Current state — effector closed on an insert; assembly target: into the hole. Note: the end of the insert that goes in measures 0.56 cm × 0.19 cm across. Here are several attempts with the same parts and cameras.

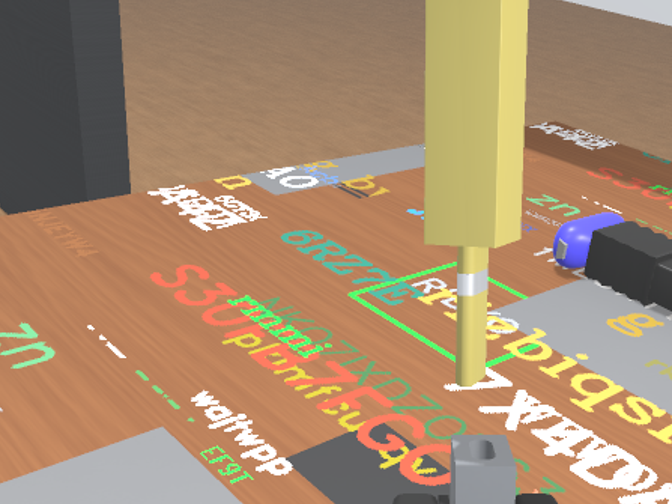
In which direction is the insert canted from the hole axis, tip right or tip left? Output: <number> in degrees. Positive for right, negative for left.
0
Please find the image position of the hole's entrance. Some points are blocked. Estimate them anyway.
[481, 449]

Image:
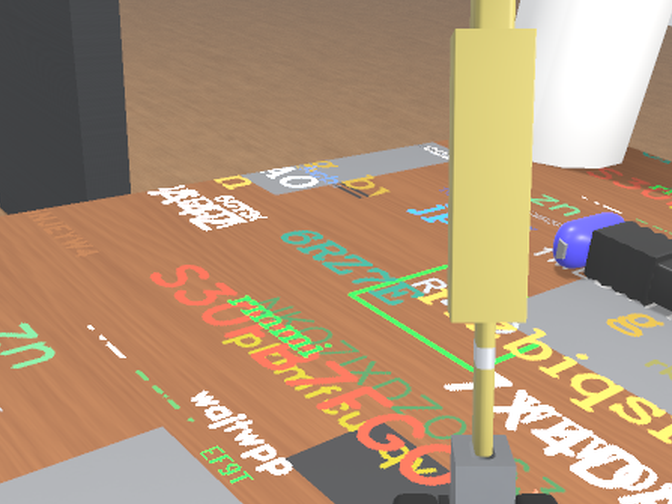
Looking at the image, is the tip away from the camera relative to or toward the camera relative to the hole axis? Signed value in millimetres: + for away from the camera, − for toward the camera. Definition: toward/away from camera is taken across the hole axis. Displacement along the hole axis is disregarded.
0.0
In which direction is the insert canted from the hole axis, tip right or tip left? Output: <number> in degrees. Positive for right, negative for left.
0
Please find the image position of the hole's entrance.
[481, 449]

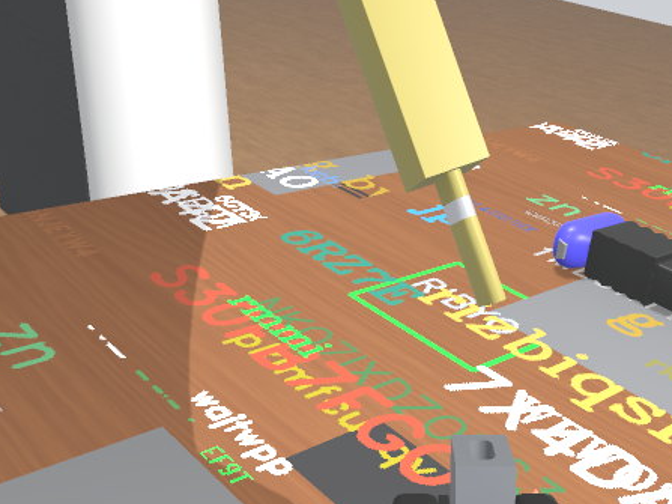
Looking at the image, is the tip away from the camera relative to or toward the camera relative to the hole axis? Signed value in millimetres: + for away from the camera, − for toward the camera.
5.2
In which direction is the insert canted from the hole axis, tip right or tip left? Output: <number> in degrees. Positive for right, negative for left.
21
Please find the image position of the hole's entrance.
[481, 449]

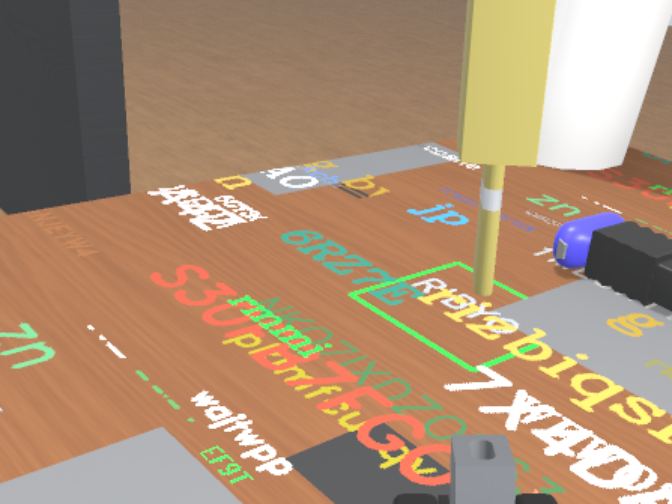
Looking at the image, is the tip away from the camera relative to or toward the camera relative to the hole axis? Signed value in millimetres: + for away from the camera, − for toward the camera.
6.0
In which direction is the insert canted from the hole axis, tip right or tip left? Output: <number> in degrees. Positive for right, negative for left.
-4
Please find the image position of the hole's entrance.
[481, 449]
